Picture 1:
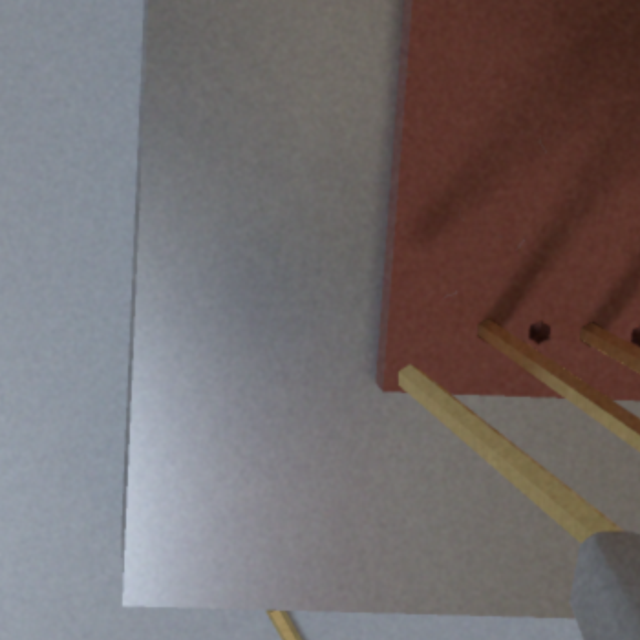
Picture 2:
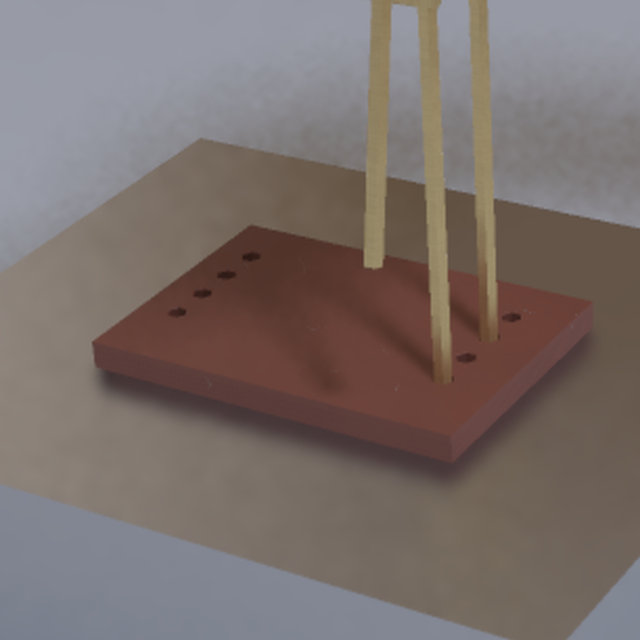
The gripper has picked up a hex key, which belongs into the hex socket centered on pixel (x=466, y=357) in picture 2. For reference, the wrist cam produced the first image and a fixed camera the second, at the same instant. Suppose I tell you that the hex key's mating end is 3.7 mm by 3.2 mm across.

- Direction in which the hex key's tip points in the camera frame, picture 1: [-0.14, -0.18, 0.97]
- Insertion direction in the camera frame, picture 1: [-0.03, -0.15, 0.99]
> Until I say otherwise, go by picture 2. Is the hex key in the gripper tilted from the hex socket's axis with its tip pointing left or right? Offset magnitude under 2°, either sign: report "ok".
Left
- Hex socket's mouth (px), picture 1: (540, 332)
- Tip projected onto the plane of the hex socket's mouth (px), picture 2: (382, 433)
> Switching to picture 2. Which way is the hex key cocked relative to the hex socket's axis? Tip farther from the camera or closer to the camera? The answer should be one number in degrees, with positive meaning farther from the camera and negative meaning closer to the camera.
-4.3
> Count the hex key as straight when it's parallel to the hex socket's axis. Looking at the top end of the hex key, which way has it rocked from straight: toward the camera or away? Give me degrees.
Away from the camera, 4.3°
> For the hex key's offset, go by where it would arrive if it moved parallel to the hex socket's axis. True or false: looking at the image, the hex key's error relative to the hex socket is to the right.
False
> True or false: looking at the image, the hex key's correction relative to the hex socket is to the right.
True
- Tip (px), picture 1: (409, 377)
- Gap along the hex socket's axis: 33.4 mm
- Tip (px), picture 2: (373, 265)
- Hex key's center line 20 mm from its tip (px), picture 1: (466, 424)
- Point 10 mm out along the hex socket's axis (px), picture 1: (562, 346)
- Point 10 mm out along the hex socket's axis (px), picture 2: (464, 309)
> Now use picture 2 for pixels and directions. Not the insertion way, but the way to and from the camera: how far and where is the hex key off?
26.0 mm too close to the camera
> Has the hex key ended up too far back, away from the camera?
No
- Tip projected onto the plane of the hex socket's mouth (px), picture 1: (360, 326)
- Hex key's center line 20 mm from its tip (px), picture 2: (376, 154)
